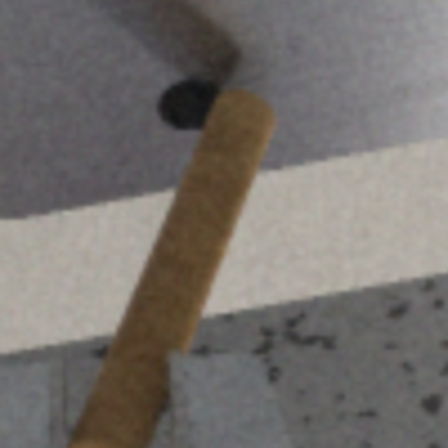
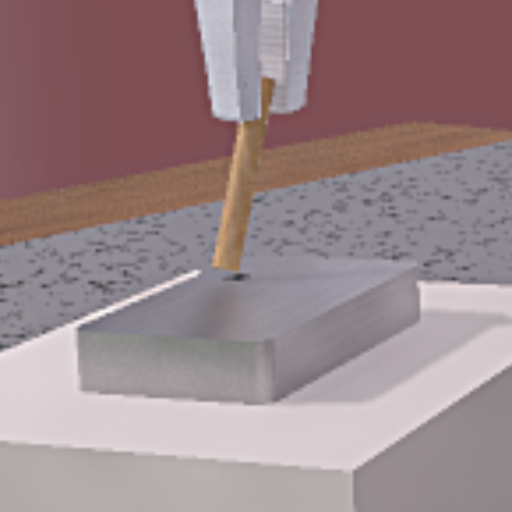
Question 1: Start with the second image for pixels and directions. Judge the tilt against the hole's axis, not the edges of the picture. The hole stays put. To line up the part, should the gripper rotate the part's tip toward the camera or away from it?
Rotate the tip 14° away from the camera.

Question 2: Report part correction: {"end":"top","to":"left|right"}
{"end":"top","to":"left"}

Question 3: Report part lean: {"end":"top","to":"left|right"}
{"end":"top","to":"right"}

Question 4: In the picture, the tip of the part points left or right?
left

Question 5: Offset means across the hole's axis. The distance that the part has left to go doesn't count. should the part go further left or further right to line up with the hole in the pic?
further right

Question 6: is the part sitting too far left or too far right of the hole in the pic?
too far left

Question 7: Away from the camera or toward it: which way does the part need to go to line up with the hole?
away

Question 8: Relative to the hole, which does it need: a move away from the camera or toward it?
away
